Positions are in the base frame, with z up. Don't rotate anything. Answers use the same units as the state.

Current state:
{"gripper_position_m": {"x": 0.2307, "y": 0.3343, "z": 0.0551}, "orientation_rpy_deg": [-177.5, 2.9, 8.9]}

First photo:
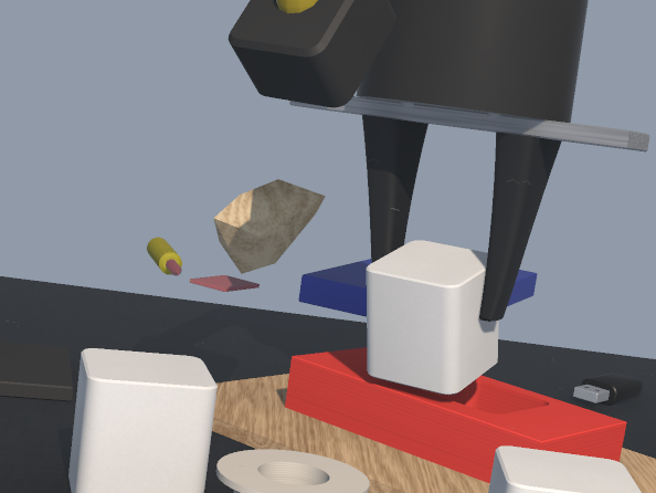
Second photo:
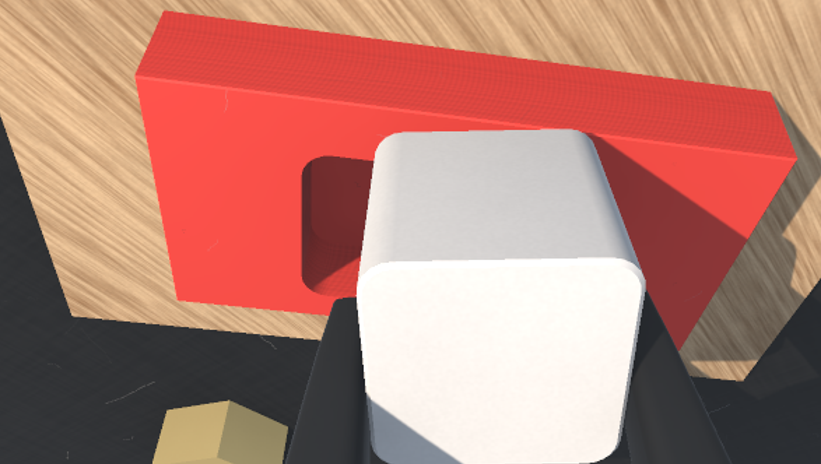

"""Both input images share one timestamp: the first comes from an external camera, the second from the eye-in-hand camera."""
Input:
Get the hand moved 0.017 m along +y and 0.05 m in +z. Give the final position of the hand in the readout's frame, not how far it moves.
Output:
{"x": 0.2307, "y": 0.3513, "z": 0.1051}
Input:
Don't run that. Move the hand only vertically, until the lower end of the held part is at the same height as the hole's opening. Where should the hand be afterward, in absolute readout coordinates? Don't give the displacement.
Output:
{"x": 0.2307, "y": 0.3343, "z": 0.0472}
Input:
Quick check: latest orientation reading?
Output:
[-177.5, 2.9, 8.9]
